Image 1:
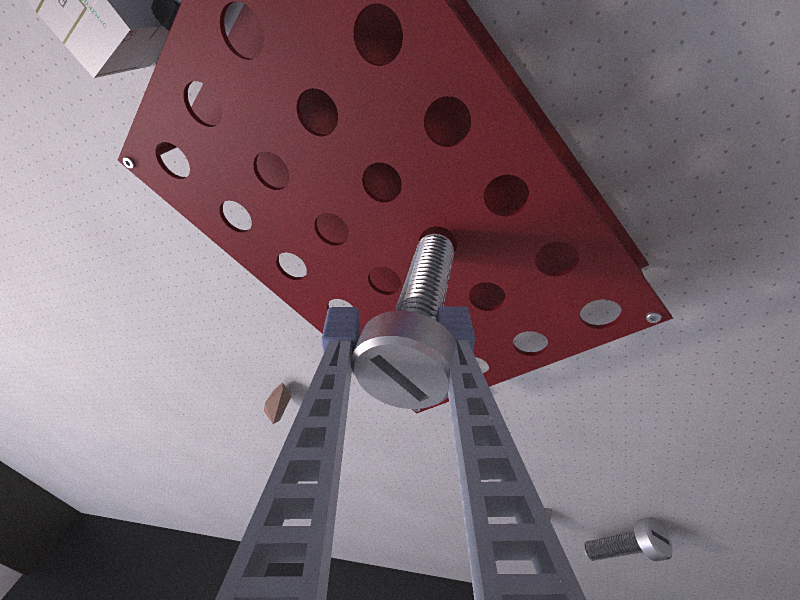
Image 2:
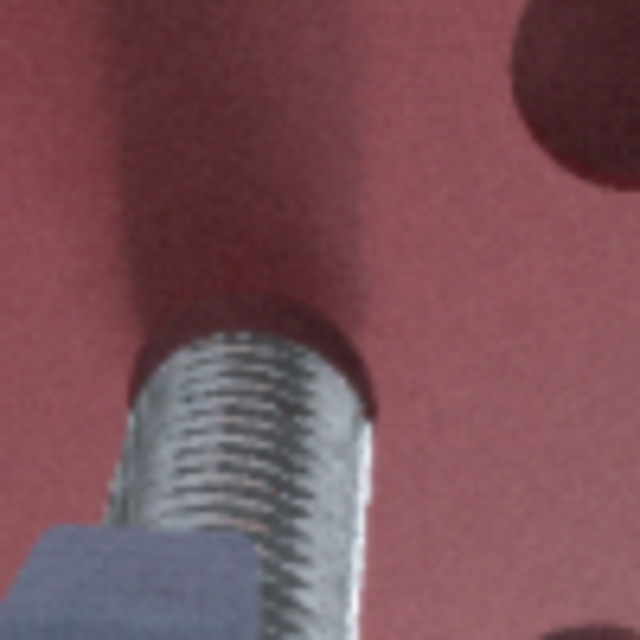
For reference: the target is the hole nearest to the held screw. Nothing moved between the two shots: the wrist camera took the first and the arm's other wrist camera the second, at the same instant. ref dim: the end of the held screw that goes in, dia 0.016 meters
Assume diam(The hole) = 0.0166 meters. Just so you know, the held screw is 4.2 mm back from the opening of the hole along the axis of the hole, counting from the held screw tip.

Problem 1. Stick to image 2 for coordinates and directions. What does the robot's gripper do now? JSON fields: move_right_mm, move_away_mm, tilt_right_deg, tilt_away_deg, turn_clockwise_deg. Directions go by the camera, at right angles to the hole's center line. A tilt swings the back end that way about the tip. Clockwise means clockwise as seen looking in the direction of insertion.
{"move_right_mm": -0.3, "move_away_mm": 0.0, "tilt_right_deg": 0, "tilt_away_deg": 2, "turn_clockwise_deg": 0}
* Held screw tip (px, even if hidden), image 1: (435, 249)
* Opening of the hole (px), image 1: (437, 243)
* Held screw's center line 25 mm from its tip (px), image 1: (426, 283)
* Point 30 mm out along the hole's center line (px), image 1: (424, 284)
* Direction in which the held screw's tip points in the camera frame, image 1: [0.21, -0.62, 0.76]
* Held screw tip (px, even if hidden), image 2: (251, 436)
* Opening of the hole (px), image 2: (252, 406)
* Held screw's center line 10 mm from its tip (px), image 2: (239, 507)
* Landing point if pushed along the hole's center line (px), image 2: (256, 407)
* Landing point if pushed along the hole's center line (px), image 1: (437, 244)
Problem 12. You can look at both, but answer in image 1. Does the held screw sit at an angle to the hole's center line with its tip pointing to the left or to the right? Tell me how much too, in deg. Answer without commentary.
1.8 deg left
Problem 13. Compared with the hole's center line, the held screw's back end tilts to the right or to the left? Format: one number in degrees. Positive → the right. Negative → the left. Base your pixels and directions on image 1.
1.8
